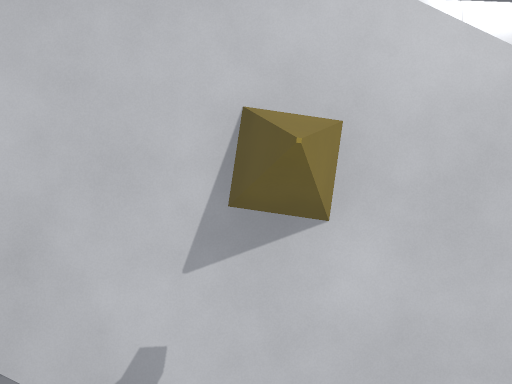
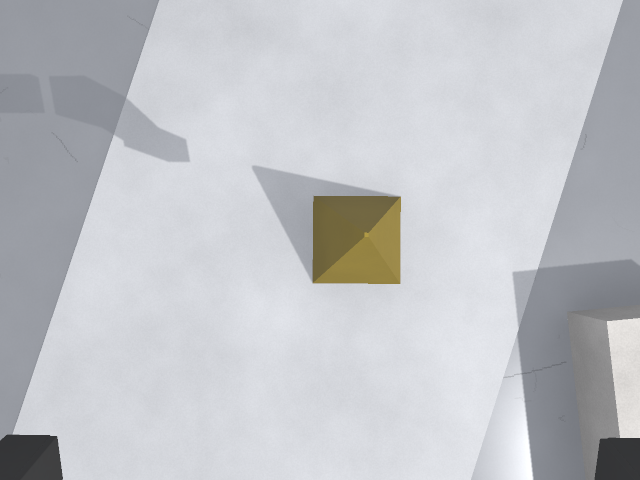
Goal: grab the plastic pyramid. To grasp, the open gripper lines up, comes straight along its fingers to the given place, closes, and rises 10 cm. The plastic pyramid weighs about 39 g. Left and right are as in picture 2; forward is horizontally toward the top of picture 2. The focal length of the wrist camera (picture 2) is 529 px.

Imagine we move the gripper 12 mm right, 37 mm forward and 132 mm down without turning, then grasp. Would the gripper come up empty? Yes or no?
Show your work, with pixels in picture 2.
Open fingertips: [239, 259] and [470, 259]
Their height above the table: 30 mm
Way in: clear.
The fingers overlap it by 12 mm from their tips.
Width at the pads: 24 mm
Once gripped, the pads press on it about 20° from head-on.
Weight: about 39 g
Center of mass: [358, 238]
The pads can hold that.
Answer: No

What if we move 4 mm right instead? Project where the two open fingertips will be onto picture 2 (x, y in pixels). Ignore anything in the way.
[79, 457] and [615, 460]

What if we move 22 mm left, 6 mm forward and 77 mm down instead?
[111, 351] and [414, 352]
